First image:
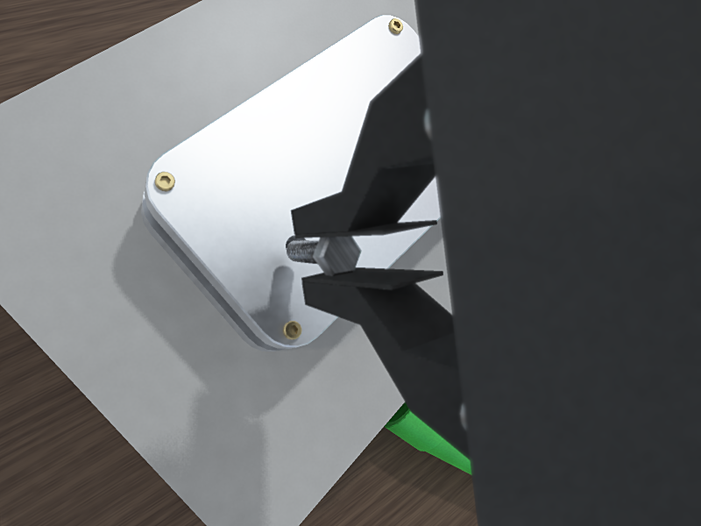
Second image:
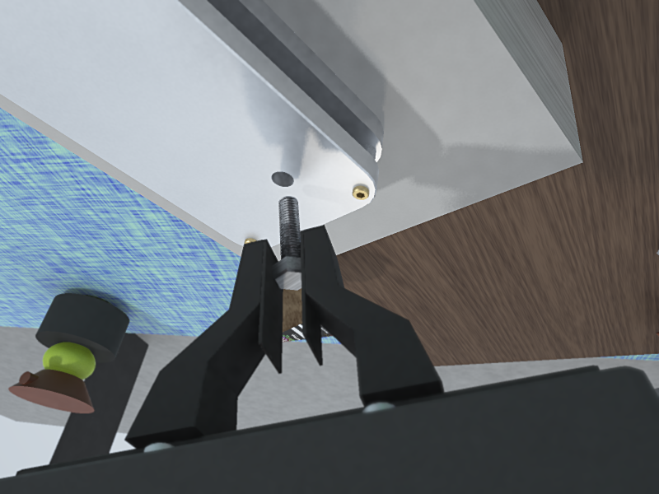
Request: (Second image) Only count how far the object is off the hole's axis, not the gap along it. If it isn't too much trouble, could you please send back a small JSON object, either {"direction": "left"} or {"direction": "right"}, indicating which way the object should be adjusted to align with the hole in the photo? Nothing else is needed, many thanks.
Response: {"direction": "left"}
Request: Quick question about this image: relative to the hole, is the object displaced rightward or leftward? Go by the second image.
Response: It's displaced rightward.
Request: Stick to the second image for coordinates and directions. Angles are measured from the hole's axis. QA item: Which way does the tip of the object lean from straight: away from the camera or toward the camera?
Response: The tip leans 7° away from the camera.
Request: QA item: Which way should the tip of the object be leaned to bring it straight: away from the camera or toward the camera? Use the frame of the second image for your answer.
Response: The tip should be leaned 7° toward the camera.
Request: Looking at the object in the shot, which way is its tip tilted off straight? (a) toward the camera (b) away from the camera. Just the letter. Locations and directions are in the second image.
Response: b
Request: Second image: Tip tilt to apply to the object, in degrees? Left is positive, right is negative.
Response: -12°
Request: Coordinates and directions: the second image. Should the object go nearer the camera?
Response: Yes
